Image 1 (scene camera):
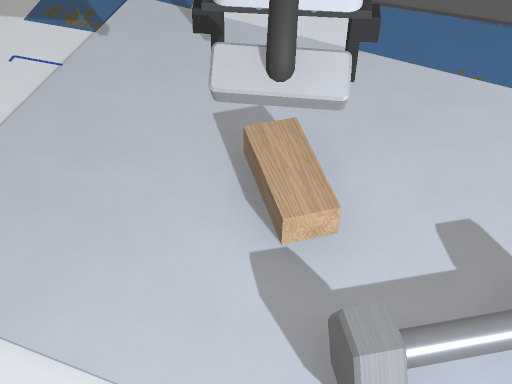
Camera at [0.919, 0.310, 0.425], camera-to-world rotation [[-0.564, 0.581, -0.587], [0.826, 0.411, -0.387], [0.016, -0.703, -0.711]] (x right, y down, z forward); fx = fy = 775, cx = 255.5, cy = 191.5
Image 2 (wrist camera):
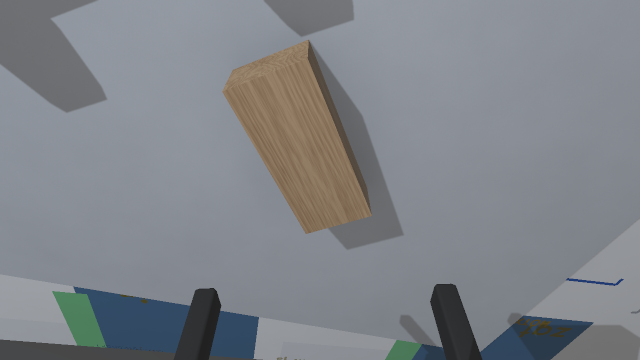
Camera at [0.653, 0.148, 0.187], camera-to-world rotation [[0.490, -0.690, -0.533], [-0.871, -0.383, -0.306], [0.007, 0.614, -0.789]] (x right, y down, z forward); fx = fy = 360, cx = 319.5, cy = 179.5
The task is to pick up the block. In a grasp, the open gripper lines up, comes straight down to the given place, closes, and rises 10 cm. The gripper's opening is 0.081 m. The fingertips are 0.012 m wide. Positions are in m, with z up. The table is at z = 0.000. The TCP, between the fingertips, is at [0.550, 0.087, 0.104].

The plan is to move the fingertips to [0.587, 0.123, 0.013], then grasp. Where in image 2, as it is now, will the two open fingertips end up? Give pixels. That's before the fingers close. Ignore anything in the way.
[215, 77] and [378, 74]

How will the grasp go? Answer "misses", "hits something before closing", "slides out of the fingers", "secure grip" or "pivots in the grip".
secure grip

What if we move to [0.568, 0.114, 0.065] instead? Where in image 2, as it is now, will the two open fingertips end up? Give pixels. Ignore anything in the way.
[192, 174] and [384, 170]

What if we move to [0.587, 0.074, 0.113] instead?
[291, 271] and [545, 266]
